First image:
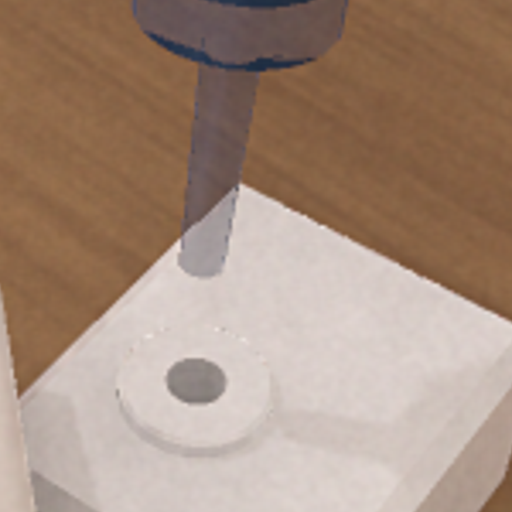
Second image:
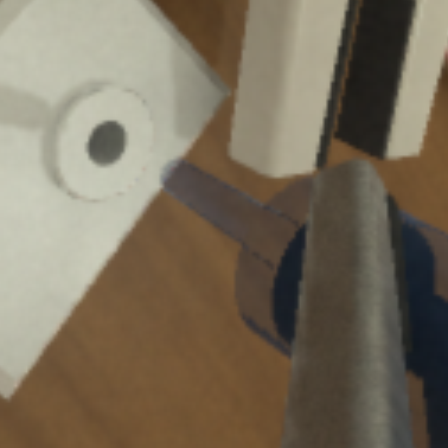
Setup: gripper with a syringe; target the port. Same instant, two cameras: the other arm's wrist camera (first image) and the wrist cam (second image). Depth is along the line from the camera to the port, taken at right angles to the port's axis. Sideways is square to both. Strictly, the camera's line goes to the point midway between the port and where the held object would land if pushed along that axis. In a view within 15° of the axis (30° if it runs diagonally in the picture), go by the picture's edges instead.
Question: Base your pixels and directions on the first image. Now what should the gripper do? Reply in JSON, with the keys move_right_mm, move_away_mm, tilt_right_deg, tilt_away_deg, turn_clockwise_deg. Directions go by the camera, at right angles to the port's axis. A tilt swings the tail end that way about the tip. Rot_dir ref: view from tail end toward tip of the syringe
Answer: {"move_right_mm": 0.5, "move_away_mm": -1.0, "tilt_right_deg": -2, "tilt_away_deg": -7, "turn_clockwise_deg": 0}
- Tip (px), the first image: (201, 263)
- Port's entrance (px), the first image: (196, 381)
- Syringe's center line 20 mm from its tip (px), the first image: (231, 56)
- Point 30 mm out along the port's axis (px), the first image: (221, 123)
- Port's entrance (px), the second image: (107, 143)
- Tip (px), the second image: (174, 175)
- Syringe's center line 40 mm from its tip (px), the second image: (421, 330)
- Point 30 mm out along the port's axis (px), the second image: (267, 195)
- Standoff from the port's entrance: 14 mm
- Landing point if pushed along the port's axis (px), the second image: (108, 152)
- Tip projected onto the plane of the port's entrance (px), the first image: (191, 371)
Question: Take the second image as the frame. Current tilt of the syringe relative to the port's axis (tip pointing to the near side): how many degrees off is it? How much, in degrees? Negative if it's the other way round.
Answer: -1
